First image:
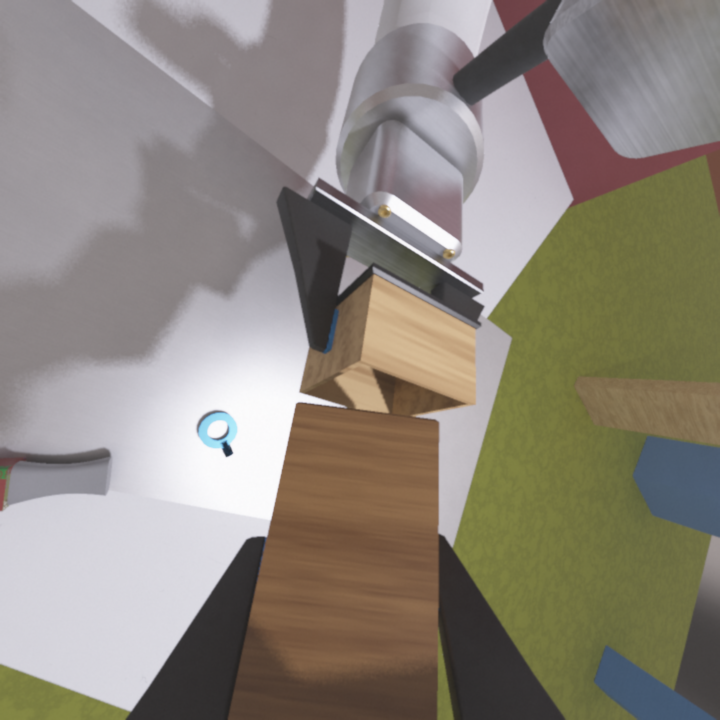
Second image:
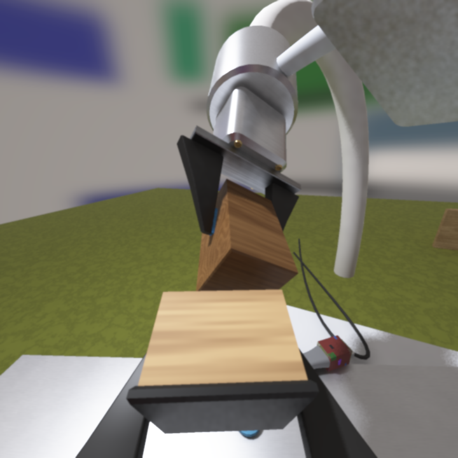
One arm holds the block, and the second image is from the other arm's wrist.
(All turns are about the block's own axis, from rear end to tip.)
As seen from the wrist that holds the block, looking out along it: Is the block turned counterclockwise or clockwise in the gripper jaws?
Clockwise
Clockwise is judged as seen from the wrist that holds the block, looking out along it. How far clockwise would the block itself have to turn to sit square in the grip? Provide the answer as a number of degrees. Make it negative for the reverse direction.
-2
